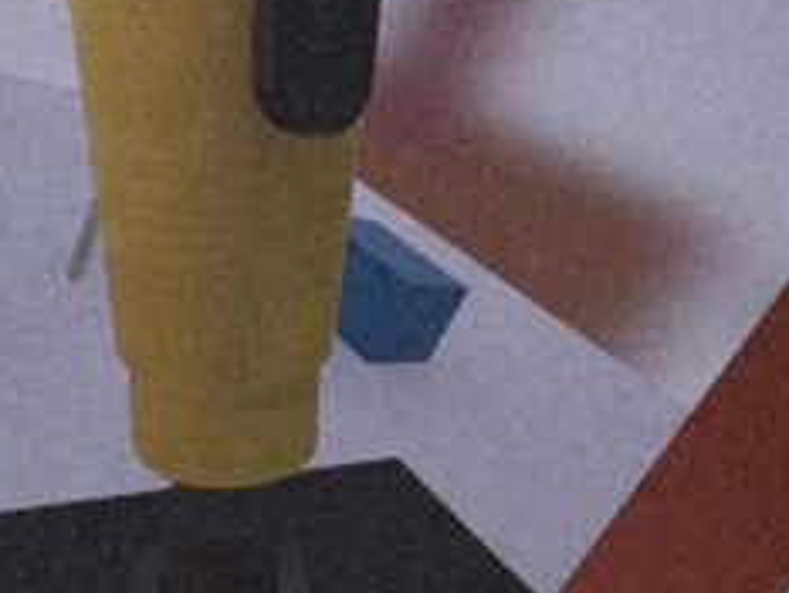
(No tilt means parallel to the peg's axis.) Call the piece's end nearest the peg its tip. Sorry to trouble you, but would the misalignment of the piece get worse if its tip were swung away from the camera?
No
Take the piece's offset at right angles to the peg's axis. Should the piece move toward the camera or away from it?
toward
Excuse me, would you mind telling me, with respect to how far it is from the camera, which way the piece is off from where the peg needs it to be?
Too far from the camera
